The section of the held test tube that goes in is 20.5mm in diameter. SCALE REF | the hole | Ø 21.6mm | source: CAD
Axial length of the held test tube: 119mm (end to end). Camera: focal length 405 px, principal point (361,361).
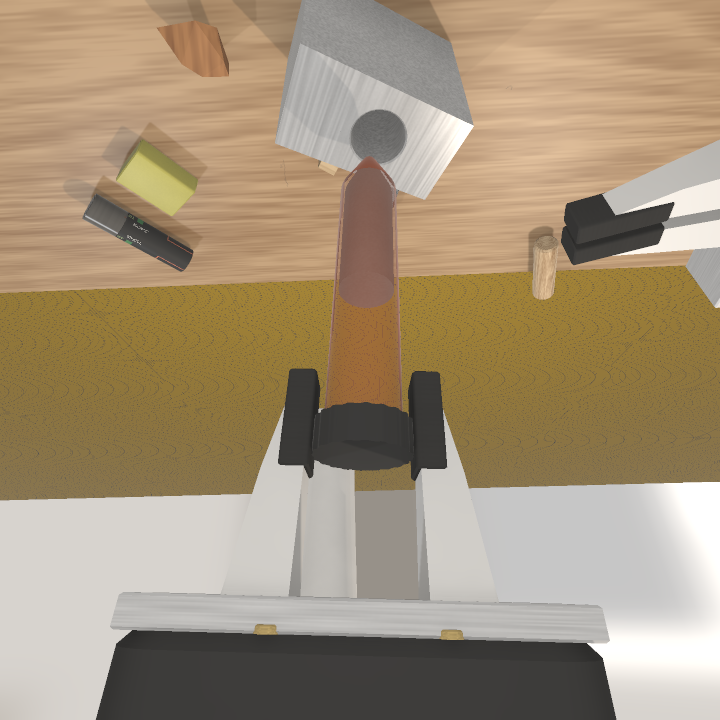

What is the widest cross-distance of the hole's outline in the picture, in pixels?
56 px
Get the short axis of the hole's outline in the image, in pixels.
53 px
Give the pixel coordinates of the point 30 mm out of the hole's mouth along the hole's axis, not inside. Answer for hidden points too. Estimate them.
(381,188)
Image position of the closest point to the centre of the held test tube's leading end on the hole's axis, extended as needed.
(378,149)
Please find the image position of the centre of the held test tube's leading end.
(369,162)
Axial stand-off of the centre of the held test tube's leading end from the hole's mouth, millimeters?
7 mm
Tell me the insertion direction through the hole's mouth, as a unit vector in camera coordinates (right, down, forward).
[-0.02, -0.86, 0.50]
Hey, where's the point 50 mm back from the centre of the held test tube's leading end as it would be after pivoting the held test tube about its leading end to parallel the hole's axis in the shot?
(373,254)
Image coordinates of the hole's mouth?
(378,139)
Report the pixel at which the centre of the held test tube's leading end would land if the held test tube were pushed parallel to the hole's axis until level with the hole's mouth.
(368,152)
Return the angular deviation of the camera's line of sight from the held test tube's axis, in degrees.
34°
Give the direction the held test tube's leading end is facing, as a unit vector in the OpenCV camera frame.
[0.02, -0.86, 0.50]
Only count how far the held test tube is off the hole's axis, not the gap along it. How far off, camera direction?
5 mm too far from the camera.
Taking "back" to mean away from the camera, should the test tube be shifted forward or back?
forward
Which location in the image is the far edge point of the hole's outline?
(379,164)
